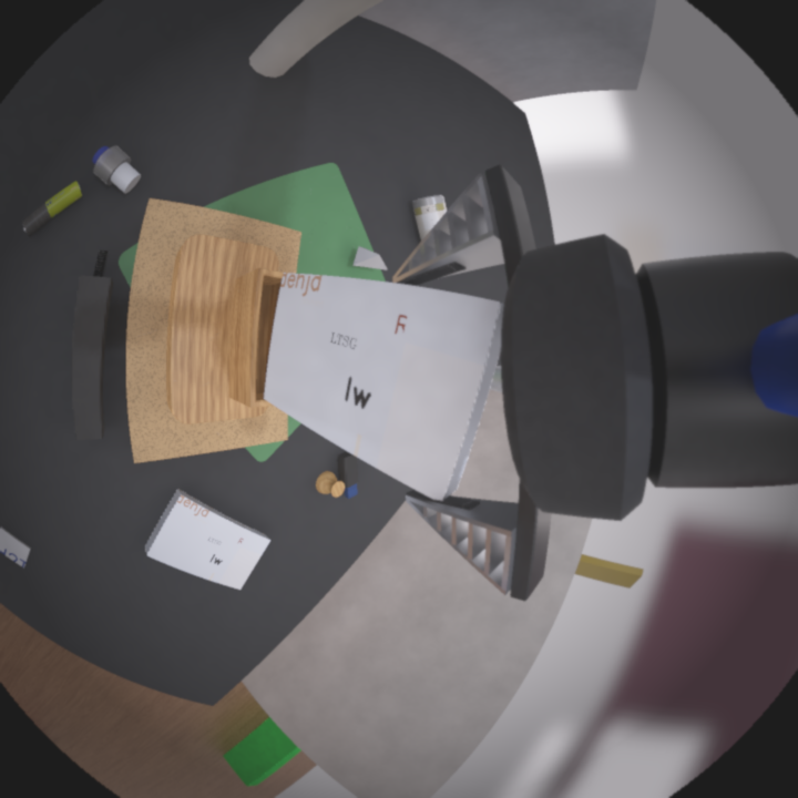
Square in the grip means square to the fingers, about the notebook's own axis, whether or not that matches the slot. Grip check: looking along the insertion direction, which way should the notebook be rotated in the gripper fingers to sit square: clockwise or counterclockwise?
Clockwise
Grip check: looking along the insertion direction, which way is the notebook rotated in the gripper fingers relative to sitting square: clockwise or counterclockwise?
Counterclockwise
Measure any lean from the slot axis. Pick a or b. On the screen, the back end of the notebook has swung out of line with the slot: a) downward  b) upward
a
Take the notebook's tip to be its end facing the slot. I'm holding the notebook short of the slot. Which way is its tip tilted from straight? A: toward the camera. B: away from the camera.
A
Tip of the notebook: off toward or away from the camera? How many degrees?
Toward, 5°
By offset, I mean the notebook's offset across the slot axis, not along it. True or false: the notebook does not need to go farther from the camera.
False
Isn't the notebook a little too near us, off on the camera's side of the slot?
Yes
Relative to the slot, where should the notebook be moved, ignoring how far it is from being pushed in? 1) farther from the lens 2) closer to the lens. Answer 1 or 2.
1
